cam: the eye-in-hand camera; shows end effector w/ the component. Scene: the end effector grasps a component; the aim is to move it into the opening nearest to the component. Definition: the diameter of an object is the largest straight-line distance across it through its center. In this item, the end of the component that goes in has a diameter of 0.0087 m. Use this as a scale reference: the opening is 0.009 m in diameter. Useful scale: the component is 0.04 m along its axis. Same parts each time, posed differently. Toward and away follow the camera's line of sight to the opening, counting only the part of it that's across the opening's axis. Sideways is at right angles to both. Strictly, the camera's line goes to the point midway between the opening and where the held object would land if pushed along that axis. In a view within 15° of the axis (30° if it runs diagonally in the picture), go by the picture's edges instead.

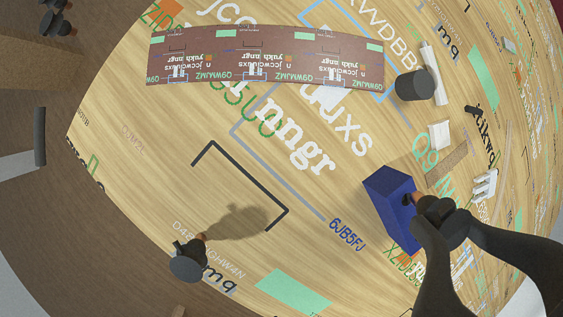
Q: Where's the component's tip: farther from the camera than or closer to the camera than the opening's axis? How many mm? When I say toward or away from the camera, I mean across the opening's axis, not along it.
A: 3 mm closer
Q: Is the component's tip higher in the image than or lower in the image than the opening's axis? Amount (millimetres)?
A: 4 mm higher
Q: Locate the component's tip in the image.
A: (415, 197)
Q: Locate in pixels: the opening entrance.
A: (407, 199)

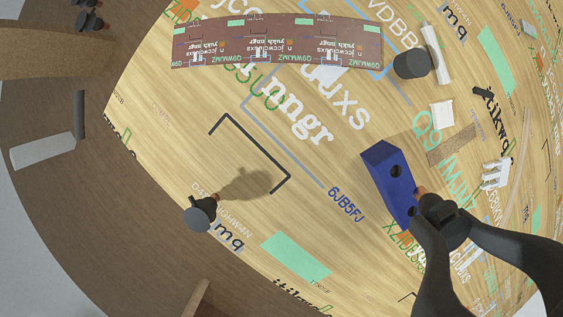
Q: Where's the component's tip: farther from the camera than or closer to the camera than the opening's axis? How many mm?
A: 8 mm farther
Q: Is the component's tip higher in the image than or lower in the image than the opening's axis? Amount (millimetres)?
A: 1 mm lower
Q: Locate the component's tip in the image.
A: (419, 191)
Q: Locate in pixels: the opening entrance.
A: (396, 171)

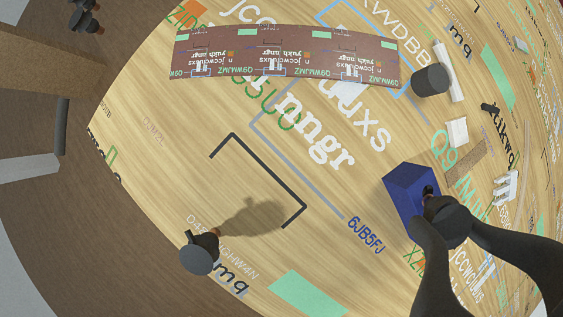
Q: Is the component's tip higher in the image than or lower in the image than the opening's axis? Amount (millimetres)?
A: 5 mm lower
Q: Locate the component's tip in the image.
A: (428, 200)
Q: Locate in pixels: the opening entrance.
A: (427, 191)

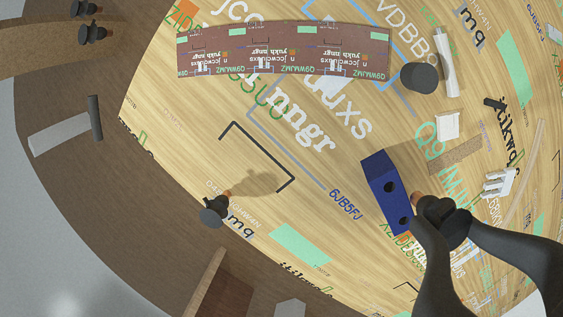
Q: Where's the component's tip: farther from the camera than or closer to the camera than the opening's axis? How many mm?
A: 2 mm closer
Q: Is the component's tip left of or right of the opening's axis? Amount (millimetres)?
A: 12 mm right
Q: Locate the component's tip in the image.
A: (415, 197)
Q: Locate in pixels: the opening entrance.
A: (389, 187)

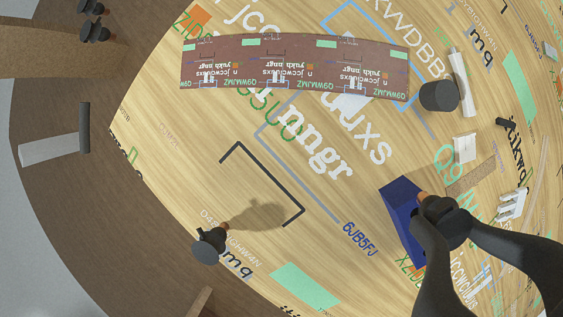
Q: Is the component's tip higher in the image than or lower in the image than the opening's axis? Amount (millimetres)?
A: 9 mm higher
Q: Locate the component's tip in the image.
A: (422, 197)
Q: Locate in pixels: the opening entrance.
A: (416, 213)

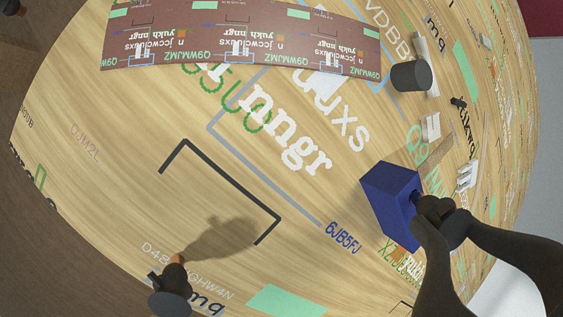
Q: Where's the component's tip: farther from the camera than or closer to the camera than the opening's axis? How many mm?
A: 0 mm
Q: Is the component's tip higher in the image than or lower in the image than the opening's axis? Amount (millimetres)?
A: 0 mm
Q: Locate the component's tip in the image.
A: (415, 197)
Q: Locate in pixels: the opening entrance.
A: (413, 196)

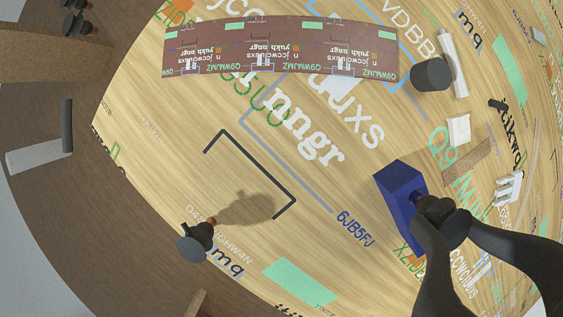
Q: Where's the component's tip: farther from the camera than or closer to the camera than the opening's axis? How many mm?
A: 0 mm
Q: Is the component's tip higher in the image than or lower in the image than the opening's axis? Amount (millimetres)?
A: 0 mm
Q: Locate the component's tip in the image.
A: (415, 197)
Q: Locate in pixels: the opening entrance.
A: (415, 197)

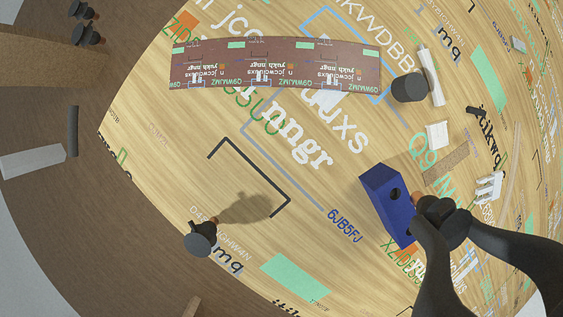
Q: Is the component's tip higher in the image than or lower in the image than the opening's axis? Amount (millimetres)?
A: 6 mm higher
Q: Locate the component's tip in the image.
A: (415, 197)
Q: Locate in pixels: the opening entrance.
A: (395, 194)
